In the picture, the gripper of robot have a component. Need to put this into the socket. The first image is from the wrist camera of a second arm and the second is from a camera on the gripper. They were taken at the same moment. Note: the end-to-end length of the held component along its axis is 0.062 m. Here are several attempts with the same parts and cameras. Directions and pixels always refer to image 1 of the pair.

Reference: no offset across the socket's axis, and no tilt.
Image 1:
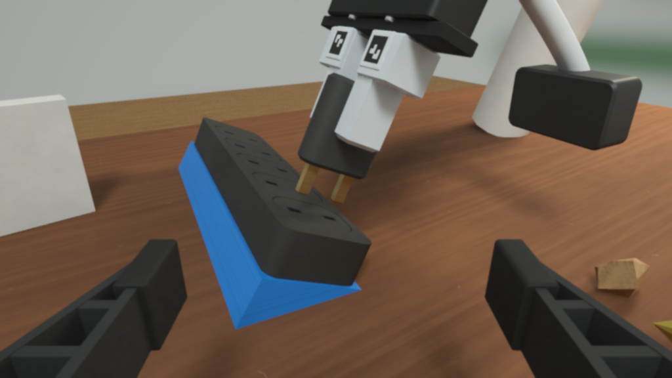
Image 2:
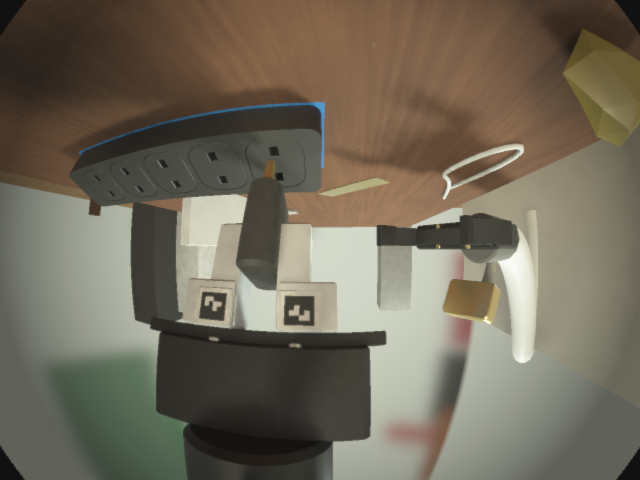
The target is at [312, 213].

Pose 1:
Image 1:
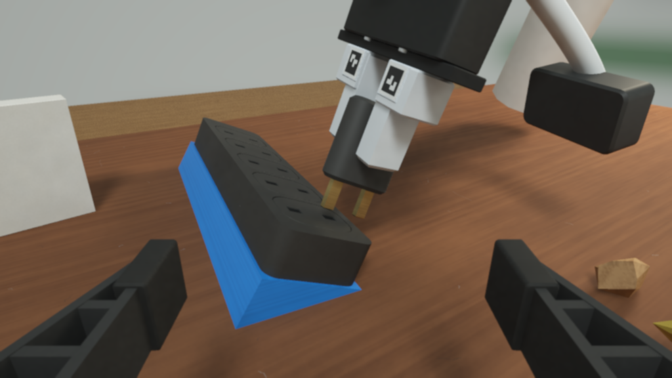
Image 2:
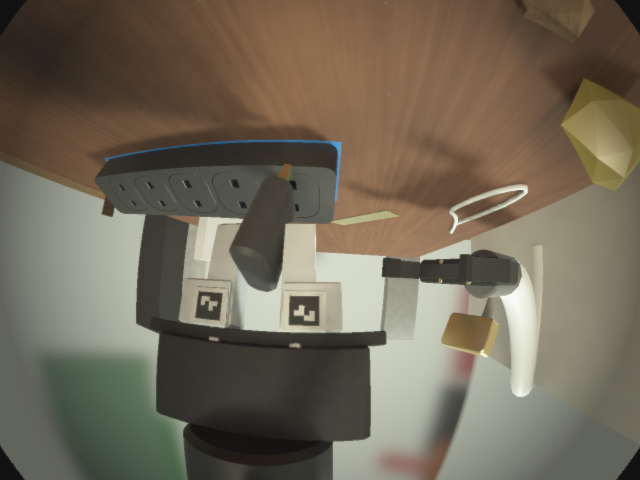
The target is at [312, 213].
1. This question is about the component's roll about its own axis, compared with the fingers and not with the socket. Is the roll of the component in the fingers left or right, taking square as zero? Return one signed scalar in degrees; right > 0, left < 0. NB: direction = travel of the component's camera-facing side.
-1
